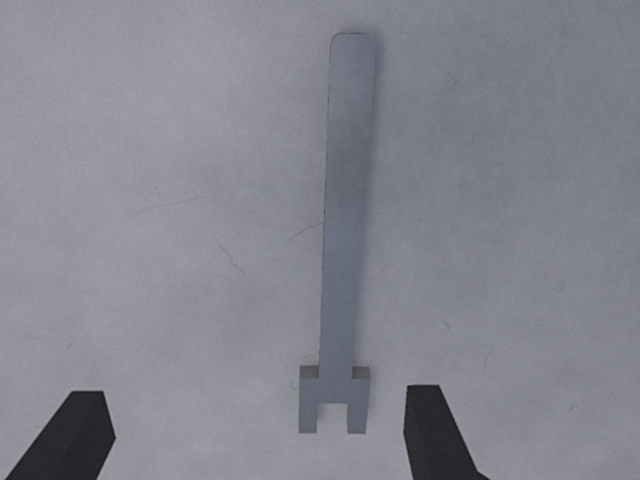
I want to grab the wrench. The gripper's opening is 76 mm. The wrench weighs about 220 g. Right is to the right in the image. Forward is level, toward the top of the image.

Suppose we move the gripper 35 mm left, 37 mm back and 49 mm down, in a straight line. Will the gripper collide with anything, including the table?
No.

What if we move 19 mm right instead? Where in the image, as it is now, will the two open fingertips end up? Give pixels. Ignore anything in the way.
[185, 415] and [479, 409]

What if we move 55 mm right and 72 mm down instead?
[319, 275] and [511, 272]
